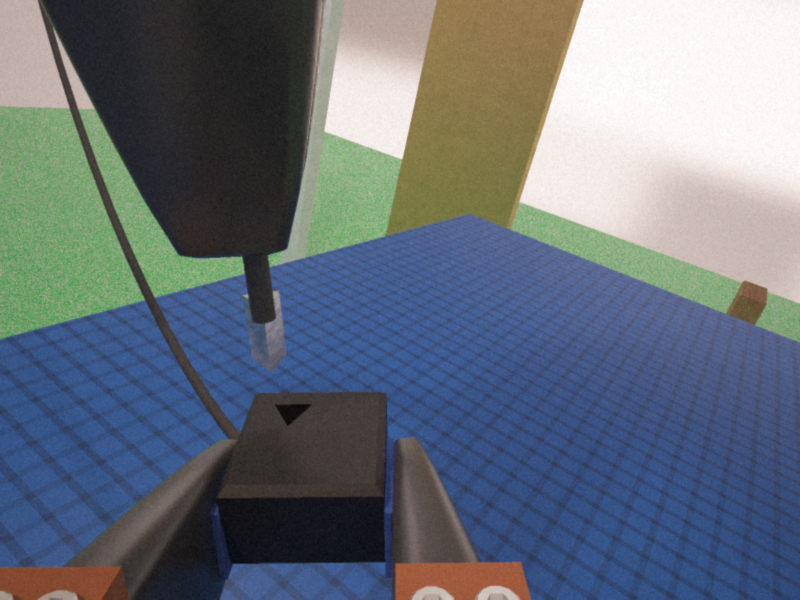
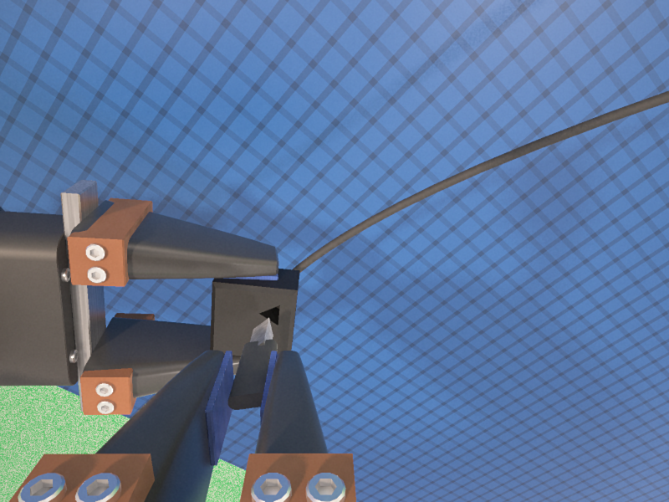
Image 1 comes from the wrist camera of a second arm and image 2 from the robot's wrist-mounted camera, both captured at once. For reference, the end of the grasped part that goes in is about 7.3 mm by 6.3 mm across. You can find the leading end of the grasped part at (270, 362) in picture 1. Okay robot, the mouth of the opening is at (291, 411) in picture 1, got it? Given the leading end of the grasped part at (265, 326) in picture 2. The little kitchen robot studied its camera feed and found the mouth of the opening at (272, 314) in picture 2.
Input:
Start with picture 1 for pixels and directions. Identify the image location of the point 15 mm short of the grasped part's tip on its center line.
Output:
(261, 300)
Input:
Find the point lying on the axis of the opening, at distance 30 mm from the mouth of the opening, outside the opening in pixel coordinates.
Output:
(277, 294)
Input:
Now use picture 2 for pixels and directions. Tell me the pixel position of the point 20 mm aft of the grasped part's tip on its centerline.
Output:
(257, 359)
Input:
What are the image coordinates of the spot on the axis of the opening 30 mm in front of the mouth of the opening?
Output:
(262, 360)
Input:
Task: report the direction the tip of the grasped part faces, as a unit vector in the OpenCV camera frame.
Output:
[-0.02, -0.36, 0.93]
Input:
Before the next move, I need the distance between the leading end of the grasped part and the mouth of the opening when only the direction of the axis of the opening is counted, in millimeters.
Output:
14.3
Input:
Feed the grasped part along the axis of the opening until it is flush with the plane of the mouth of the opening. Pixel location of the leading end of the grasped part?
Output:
(269, 307)
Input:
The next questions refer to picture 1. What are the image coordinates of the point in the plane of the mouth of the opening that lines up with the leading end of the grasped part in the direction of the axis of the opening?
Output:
(277, 414)
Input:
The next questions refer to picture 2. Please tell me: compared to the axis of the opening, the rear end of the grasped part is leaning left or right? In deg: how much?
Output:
0.0°
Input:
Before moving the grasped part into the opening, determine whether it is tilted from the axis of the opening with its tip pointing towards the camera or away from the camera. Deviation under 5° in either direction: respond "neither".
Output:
neither
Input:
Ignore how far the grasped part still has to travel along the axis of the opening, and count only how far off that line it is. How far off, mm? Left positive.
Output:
1.5 mm
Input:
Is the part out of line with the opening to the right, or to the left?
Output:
left
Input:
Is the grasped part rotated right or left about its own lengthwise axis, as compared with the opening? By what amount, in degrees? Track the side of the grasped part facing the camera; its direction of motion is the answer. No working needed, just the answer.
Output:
15.4° left
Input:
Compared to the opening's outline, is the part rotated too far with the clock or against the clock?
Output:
against
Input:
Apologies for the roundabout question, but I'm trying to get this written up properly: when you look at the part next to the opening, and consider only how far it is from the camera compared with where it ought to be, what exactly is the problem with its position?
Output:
It's too close to the camera
